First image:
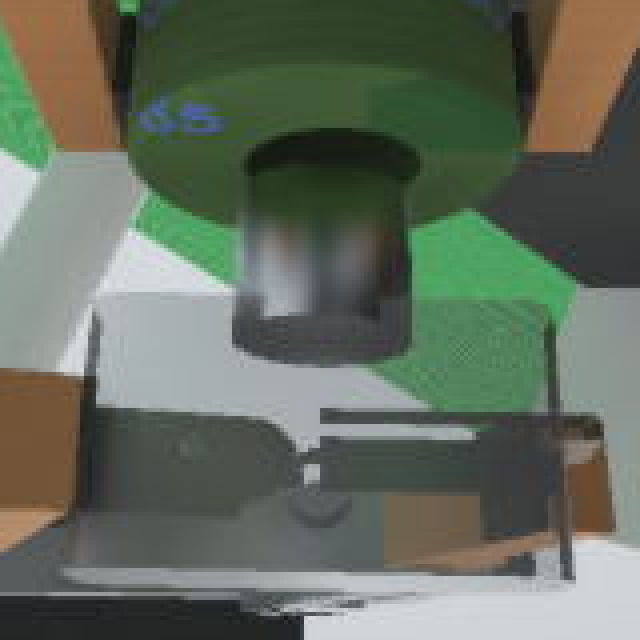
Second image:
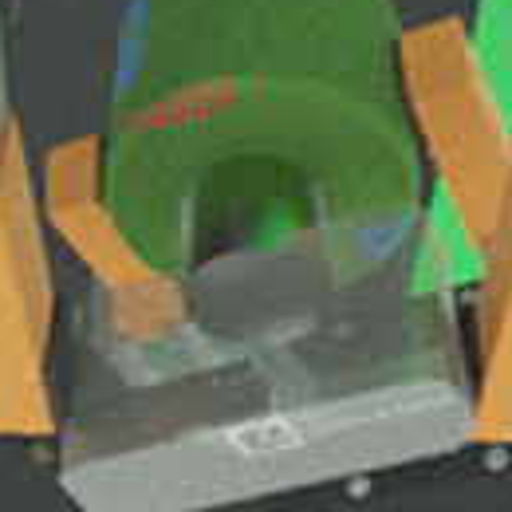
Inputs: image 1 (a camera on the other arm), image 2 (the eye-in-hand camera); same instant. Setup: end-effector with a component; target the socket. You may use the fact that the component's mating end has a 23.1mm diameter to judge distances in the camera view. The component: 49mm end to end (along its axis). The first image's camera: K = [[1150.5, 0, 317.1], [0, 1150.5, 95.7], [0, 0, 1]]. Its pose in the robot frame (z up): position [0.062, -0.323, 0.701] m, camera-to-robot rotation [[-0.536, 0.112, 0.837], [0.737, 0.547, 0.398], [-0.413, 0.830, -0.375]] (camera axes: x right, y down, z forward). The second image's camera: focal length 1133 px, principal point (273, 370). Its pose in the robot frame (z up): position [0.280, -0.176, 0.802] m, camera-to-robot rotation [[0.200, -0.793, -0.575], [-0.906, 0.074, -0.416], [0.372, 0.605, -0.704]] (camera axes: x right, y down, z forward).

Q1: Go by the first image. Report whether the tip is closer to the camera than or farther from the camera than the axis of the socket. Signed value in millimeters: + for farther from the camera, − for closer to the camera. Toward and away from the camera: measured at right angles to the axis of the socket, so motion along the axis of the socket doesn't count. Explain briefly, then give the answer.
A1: The first image: tip at (324, 194), socket at (333, 167)
The second image: tip at (253, 204), socket at (257, 214)
Let g be the gap along the axis, d the offset away from the first image's camera, and s the offset to the right in the first image
s ≈ -1.1 mm
In the first image it looks 3.7 mm out along the axis: 0.91 g + 0.42 d = 3.7
In the second image it looks -1.6 mm out along the axis: 0.72 g - 0.64 d + 0.27 s = -1.6
Solving: g = 2.1 mm, d = 4.4 mm
Answer: 4.4
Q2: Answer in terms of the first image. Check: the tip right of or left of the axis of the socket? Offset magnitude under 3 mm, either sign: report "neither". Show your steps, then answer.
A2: Tip at (324, 194), socket at (333, 167)
Gap along the axis ≈ 2.1 mm
Pushed straight in, it lands at (324, 180)
Its miss has a component of 8.4 px left
Scale that way ≈ 7.4 px/mm
Offset = 8.4 / 7.4 = 1.1 mm
Answer: neither
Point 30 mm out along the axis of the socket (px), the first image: (334, 393)
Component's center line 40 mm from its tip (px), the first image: (318, 502)
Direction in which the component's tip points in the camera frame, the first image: [0.02, -0.88, 0.48]
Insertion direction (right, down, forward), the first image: [0.00, -0.88, 0.47]
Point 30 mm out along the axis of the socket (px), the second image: (258, 356)
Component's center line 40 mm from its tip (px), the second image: (261, 405)
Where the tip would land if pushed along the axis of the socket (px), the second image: (253, 195)
